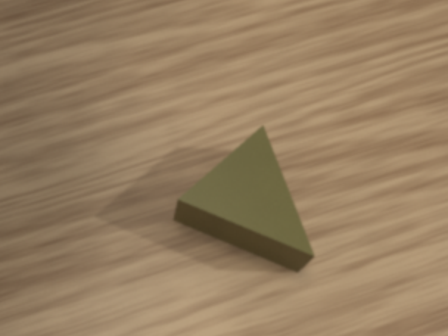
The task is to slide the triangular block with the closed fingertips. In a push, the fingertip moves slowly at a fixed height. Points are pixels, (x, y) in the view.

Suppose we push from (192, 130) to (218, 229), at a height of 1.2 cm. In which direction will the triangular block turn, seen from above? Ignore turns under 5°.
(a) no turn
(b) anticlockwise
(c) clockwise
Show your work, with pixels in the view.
In the view, it goes mostly down.
The center of mass is at (245, 203).
The push's line passes left of the center of mass.
Pushing down, left of the center of mass, turns it counterclockwise.
Answer: b
